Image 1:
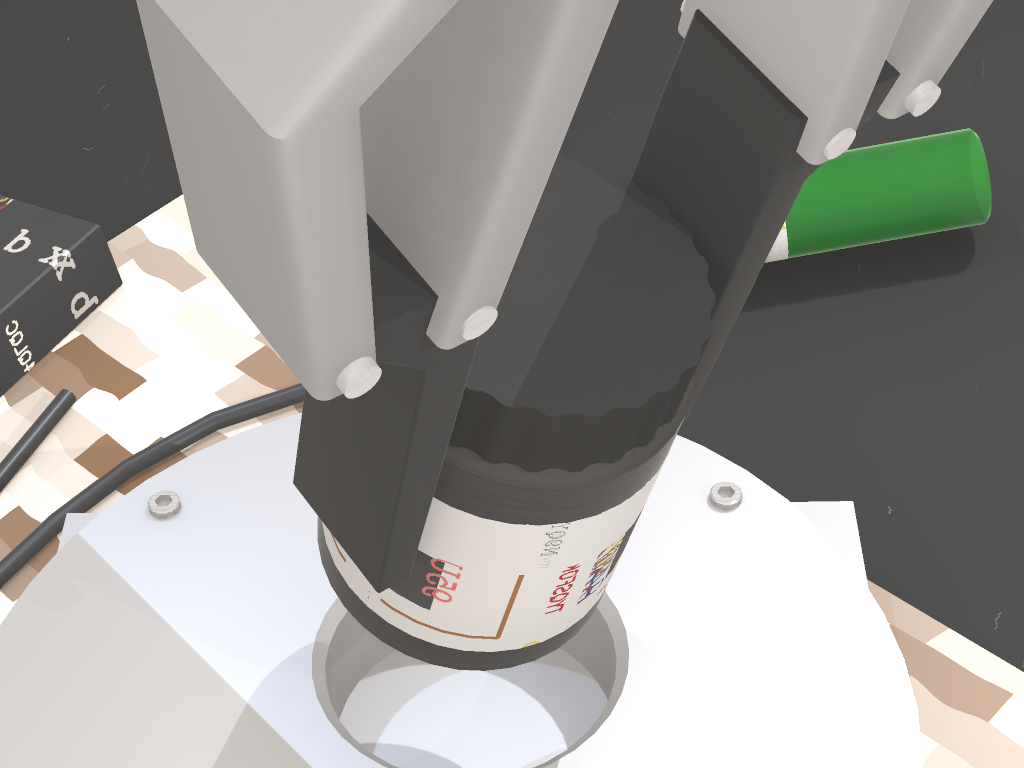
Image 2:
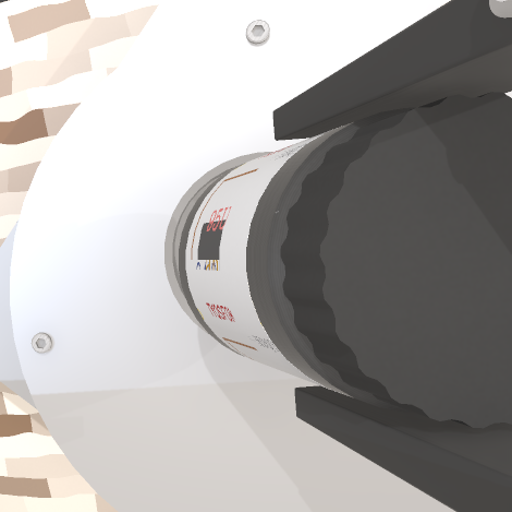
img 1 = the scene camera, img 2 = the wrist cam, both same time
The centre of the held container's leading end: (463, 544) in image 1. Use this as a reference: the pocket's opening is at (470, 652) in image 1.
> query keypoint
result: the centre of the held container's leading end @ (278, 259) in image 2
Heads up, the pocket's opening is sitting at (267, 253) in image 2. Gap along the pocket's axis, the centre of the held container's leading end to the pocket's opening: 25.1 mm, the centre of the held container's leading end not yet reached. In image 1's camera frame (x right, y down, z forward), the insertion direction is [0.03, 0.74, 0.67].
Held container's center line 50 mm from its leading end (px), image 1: (528, 345)
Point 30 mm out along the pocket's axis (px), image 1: (461, 521)
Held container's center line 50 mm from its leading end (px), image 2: (418, 260)
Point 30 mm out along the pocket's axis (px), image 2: (280, 261)
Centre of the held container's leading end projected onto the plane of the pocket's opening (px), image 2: (267, 253)
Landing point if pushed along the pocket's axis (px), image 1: (470, 653)
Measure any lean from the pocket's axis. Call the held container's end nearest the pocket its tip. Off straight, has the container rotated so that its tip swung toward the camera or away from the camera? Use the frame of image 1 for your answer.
Away from the camera
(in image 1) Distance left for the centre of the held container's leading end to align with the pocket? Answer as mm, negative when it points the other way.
0.0
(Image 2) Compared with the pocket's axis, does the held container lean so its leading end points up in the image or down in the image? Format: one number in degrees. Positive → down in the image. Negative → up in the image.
4
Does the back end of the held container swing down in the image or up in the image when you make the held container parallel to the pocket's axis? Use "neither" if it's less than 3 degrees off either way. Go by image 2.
Down
